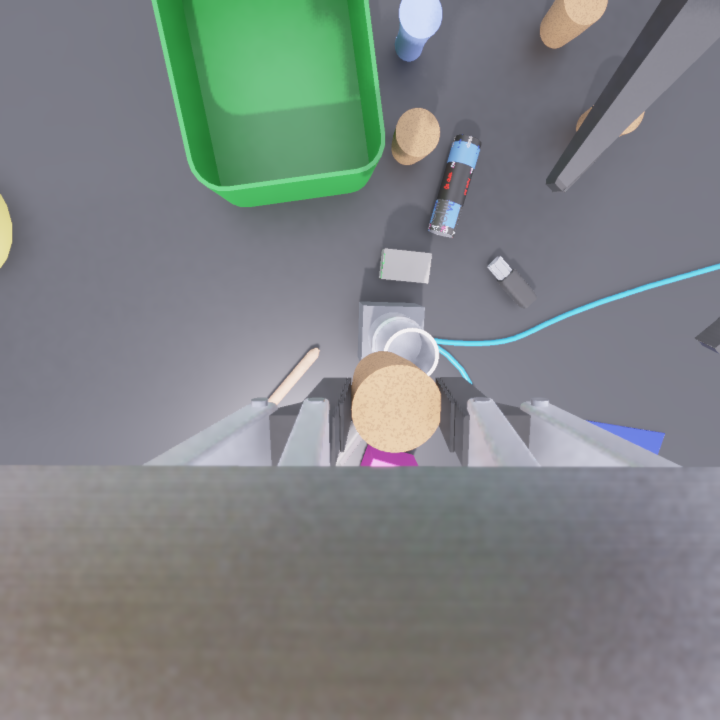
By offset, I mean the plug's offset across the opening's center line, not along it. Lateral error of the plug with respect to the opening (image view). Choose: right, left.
Left
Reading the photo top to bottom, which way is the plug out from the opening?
Toward the top
